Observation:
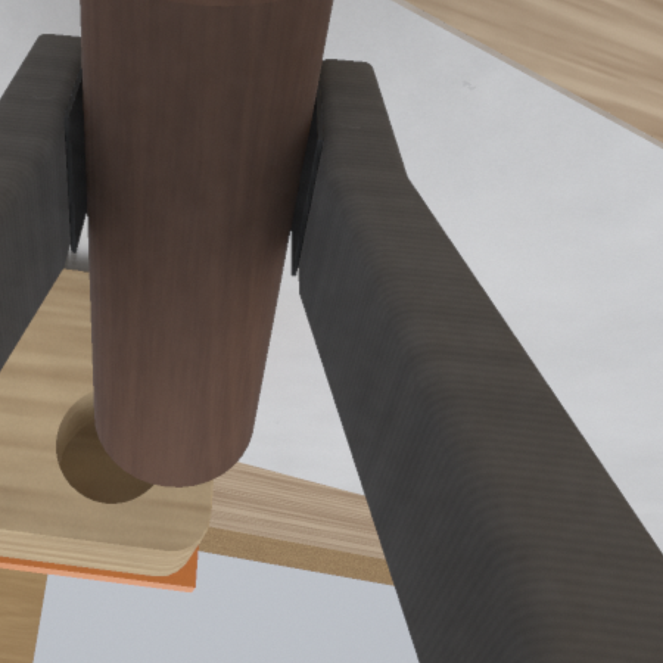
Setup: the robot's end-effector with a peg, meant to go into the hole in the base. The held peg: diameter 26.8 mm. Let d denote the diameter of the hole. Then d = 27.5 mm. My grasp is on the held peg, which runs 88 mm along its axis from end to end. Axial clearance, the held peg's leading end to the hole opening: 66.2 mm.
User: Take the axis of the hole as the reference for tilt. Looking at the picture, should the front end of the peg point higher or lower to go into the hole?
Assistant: higher

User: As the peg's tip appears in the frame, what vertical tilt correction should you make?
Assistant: Tip tilted up

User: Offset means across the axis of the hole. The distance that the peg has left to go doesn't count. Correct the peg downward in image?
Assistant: No

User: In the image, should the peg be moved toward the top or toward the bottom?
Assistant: Top

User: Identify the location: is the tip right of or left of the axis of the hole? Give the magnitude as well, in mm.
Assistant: 9.0 mm right

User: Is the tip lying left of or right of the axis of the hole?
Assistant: right
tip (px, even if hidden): [174, 417]
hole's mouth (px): [112, 443]
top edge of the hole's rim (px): [114, 387]
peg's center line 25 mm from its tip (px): [181, 323]
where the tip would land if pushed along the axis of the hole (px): [149, 500]
